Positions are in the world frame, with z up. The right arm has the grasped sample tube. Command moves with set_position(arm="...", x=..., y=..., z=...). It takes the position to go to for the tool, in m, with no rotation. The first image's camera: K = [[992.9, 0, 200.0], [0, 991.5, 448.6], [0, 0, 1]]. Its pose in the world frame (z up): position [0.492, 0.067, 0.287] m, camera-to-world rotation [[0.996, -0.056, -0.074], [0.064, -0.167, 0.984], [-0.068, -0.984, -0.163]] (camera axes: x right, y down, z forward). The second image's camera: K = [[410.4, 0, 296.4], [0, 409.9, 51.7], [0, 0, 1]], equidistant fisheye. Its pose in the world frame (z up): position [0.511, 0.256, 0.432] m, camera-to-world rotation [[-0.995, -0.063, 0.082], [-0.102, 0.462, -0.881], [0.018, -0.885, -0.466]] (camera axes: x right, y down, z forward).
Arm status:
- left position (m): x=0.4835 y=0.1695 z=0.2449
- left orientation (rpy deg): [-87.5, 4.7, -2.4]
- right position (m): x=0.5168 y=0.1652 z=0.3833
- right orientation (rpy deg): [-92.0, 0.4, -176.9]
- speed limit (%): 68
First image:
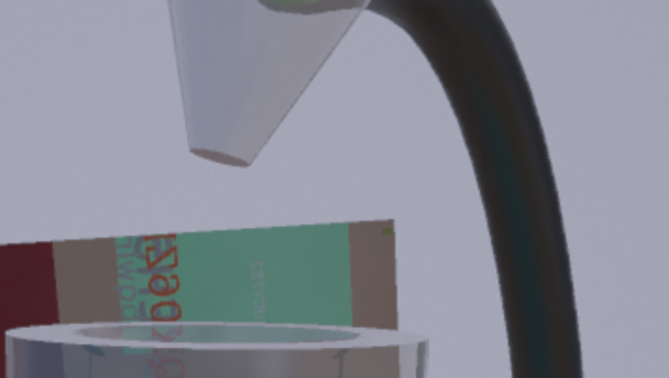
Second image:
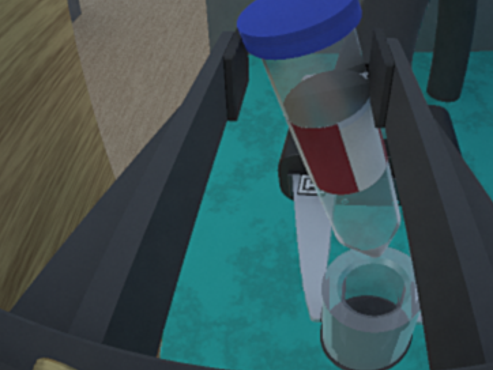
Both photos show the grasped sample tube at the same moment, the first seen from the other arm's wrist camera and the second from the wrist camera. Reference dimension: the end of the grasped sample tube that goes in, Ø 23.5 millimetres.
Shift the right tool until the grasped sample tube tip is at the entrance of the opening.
set_position(arm="right", x=0.5151, y=0.1716, z=0.3667)
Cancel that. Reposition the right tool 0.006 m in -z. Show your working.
Now at x=0.5168 y=0.1652 z=0.3833
Move by x=0.0000 y=0.0000 z=-0.0060
x: 0.5168 + 0.0000 = 0.5168
y: 0.1652 + 0.0000 = 0.1652
z: 0.3833 - 0.0060 = 0.3773
Answer: set_position(arm="right", x=0.5168, y=0.1652, z=0.3773)
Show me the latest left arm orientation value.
[-87.5, 4.7, -2.4]
